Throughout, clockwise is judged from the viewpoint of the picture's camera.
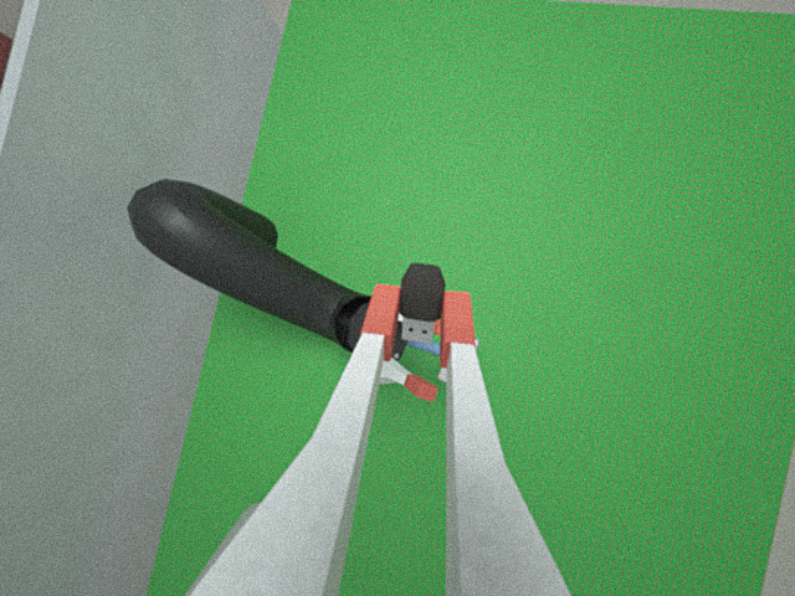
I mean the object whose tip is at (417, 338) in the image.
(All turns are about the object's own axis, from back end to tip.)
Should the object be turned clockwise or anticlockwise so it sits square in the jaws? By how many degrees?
anticlockwise, 4°
